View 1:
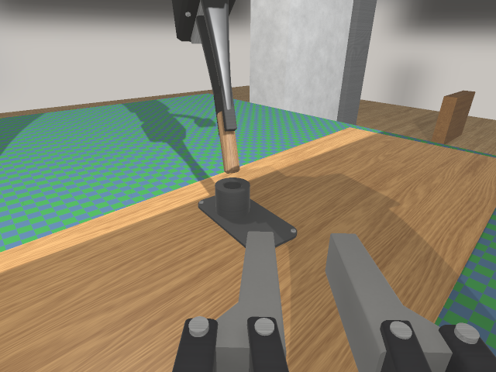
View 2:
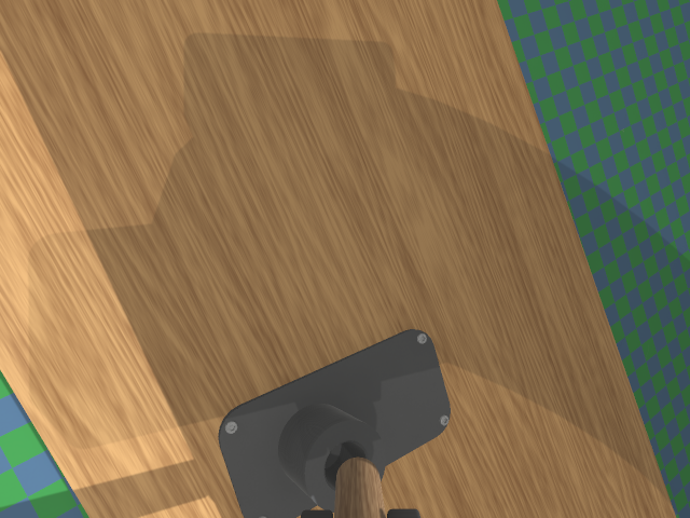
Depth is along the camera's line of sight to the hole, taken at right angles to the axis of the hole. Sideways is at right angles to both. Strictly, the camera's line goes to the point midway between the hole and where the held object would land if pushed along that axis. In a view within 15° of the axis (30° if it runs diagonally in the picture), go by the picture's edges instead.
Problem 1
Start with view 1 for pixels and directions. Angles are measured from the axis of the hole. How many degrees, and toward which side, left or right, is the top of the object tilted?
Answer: 7 degrees, left
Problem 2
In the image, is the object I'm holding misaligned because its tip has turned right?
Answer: Yes
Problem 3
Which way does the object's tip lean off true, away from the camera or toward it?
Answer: Toward
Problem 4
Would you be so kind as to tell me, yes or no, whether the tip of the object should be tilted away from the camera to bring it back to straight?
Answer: Yes
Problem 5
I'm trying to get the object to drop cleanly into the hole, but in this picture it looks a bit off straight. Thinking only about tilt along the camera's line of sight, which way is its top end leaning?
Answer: Away from the camera
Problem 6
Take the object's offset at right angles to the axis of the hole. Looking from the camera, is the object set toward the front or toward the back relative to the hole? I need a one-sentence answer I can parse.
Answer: It is set toward the back.
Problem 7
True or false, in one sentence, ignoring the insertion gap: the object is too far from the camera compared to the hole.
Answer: True, it is too far from the camera.
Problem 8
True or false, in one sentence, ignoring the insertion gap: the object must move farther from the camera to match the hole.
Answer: False, it must not move farther from the camera.
